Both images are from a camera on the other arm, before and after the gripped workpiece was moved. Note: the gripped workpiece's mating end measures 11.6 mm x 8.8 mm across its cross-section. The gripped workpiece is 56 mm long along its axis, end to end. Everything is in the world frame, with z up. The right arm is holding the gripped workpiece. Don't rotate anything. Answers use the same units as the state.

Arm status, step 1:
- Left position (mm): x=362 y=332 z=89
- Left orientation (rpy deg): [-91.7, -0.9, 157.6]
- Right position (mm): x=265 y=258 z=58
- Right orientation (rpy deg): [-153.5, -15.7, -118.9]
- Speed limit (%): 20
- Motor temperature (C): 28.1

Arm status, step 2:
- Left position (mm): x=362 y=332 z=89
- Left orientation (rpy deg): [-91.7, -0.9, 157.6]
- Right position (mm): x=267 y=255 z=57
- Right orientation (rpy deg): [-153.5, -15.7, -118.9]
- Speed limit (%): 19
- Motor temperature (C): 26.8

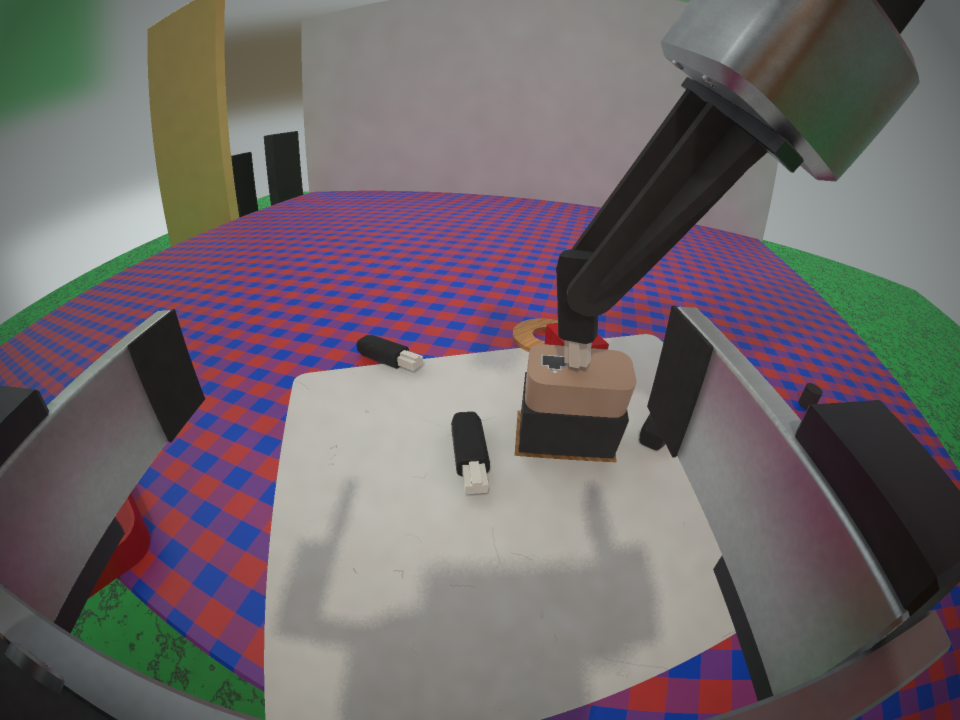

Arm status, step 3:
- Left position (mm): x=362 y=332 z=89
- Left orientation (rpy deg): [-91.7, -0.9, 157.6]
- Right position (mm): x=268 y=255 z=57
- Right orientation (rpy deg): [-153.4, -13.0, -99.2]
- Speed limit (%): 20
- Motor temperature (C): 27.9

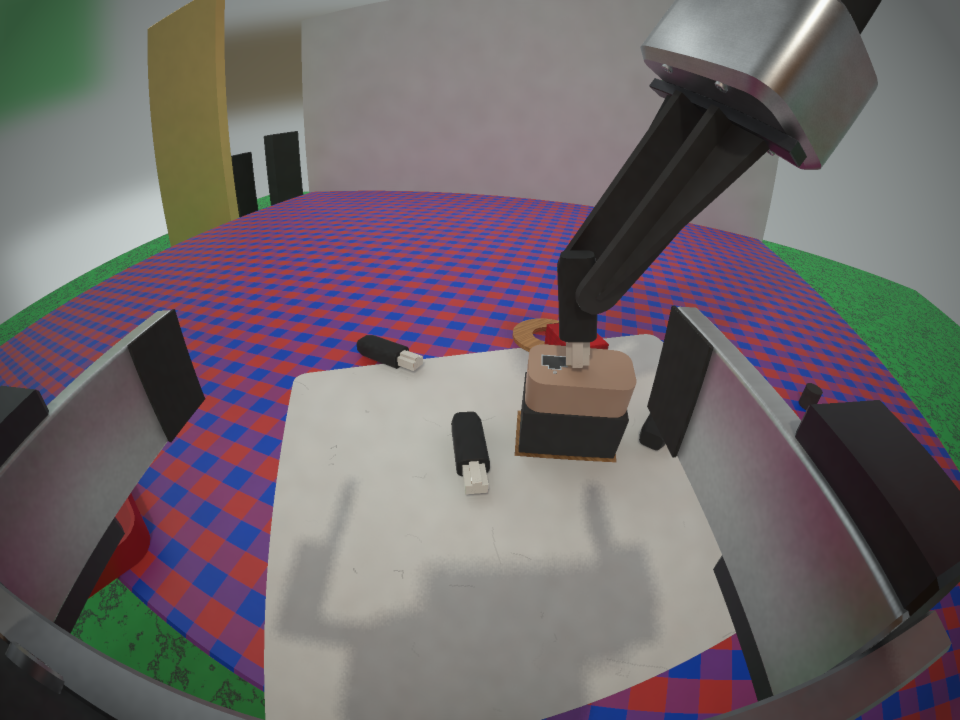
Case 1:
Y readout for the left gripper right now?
332 mm
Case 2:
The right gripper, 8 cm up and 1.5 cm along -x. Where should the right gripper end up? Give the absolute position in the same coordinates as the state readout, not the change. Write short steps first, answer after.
Now at x=268 y=255 z=57
Move by x=-15 y=0 z=80
x: 268 - 15 = 253
y: 255 + 0 = 255
z: 57 + 80 = 137
Final answer: x=253 y=255 z=137
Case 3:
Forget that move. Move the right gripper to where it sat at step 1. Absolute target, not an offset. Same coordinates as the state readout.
x=265 y=258 z=58
